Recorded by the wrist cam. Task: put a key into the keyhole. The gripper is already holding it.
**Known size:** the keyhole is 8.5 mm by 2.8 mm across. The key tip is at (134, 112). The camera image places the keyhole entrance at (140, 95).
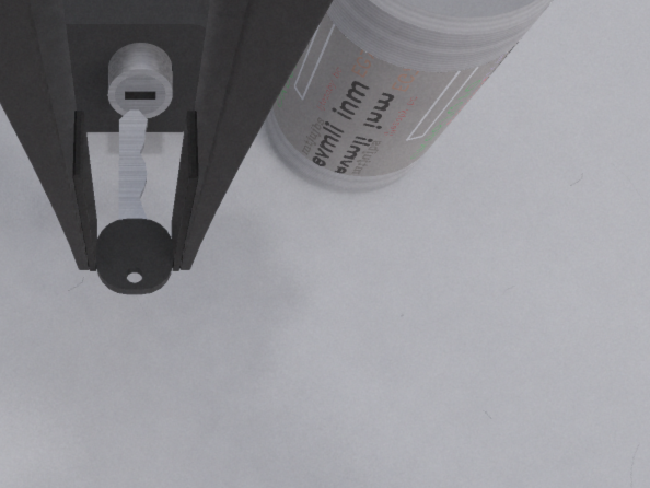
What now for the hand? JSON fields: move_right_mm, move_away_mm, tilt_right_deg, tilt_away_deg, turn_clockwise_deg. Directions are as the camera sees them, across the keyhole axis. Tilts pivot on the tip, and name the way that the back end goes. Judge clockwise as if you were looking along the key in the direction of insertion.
{"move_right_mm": 1.6, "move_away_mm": 4.2, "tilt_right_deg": 0, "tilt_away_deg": 0, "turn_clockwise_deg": 0}
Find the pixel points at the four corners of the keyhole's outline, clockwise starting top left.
(124, 91), (156, 91), (155, 99), (124, 99)
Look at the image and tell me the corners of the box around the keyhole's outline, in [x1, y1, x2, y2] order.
[124, 91, 156, 99]
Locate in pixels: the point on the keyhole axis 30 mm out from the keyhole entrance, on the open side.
(140, 194)
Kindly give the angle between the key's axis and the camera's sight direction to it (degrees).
49 degrees
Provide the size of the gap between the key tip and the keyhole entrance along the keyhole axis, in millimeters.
9.1 mm
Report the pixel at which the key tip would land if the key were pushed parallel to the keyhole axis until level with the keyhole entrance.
(134, 83)
